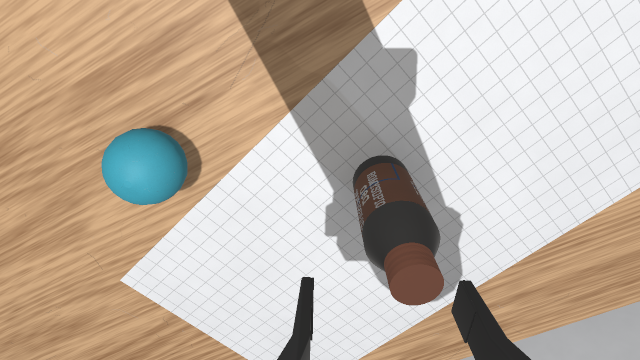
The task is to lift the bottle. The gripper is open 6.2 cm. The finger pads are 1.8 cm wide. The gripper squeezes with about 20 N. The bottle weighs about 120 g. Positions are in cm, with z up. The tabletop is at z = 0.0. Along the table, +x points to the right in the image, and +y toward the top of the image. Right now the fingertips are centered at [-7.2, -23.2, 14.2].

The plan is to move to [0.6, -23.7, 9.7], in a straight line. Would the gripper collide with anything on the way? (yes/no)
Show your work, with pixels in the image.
Path of the gripper's tip: [384, 294] to [509, 240]
Height above the table: 14.2 cm to 9.7 cm
After 4.8 cm, a finger hits the bottle at [394, 277].
Answer: yes
